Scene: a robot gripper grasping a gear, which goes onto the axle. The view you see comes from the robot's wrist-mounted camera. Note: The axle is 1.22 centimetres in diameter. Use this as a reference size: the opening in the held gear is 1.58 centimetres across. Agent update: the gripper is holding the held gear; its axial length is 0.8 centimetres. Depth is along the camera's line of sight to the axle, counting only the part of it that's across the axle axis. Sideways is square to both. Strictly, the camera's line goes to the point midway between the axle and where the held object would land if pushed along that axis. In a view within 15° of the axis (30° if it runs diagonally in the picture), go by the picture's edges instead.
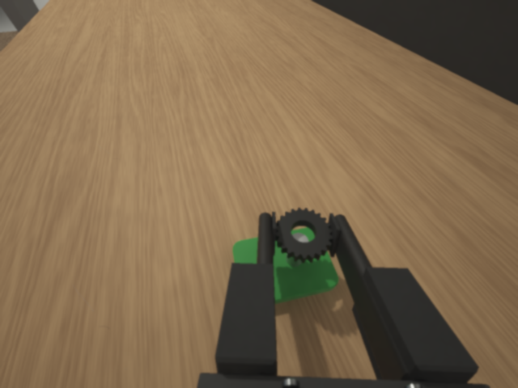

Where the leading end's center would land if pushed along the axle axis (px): [302, 237]
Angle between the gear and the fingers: 67 degrees
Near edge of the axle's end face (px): [296, 249]
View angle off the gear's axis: 29 degrees
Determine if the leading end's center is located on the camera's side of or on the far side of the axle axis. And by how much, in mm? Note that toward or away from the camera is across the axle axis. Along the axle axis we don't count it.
Far side, 3.4 mm
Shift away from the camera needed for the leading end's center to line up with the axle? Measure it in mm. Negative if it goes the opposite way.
-3.4
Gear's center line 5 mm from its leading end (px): [303, 232]
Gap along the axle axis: 1.1 mm
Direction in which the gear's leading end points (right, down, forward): [0.05, 0.63, 0.78]
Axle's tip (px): [299, 241]
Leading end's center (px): [302, 236]
